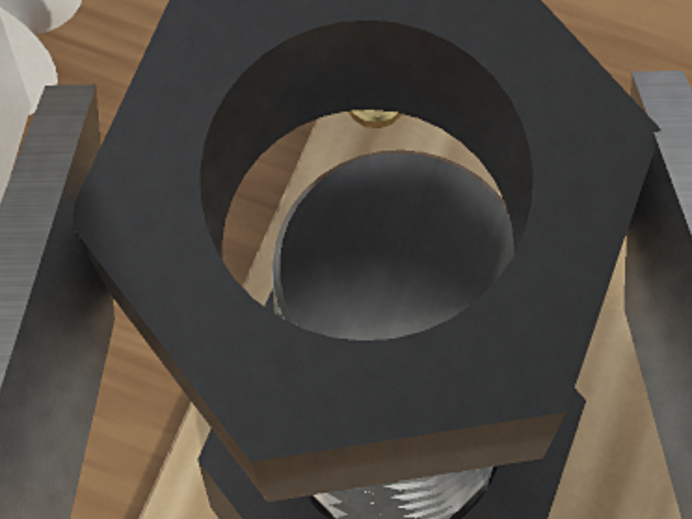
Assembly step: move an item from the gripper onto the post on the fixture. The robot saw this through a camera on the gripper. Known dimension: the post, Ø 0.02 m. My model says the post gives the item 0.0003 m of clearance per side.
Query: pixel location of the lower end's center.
(367, 248)
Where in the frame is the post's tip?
(400, 262)
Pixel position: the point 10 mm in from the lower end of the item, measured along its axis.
(366, 206)
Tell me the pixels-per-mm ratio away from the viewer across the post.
12.6
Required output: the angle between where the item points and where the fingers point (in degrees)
45
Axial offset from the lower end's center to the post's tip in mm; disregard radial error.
8.3 mm
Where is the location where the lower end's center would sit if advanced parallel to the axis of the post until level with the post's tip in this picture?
(367, 292)
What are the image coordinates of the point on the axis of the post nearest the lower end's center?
(402, 217)
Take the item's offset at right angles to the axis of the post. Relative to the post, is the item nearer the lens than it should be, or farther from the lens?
Nearer
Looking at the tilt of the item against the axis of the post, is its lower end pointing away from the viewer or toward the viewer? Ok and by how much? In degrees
8° away
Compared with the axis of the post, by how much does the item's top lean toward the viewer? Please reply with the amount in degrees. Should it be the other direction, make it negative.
8
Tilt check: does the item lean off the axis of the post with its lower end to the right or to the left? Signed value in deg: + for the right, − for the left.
0
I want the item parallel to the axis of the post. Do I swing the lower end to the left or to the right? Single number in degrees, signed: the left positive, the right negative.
0
